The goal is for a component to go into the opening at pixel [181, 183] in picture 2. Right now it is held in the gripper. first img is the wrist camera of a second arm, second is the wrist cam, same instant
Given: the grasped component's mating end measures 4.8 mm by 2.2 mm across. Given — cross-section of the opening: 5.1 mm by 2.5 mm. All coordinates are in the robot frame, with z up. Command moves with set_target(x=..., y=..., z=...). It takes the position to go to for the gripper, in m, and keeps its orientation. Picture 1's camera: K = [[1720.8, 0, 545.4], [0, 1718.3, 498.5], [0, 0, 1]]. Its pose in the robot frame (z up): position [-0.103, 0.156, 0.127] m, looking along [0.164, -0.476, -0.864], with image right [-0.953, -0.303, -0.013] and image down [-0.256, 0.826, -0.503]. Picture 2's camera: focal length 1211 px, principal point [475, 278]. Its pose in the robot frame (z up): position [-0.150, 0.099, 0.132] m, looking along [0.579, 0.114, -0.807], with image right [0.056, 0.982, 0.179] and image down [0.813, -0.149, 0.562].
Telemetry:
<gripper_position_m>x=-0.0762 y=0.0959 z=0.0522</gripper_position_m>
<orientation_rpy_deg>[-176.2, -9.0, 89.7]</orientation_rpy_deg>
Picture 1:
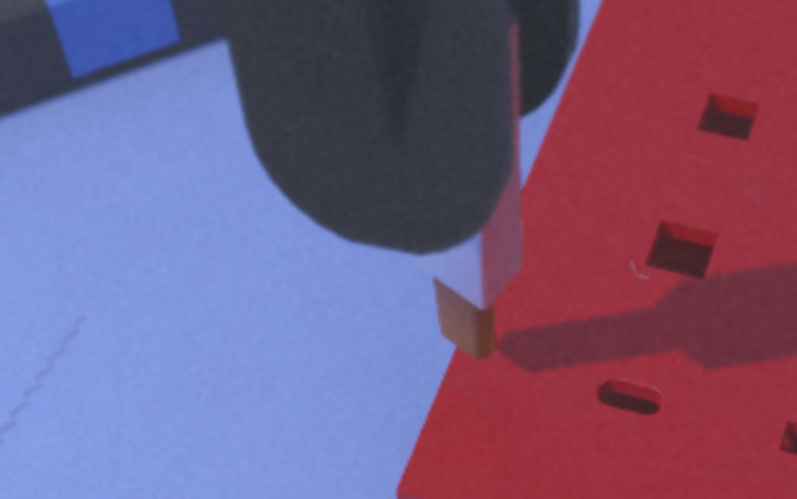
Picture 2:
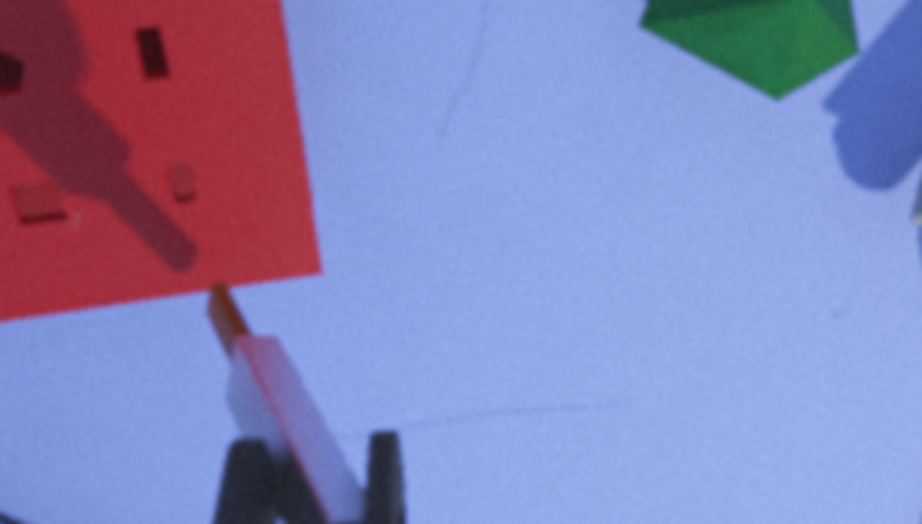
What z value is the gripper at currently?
0.0522
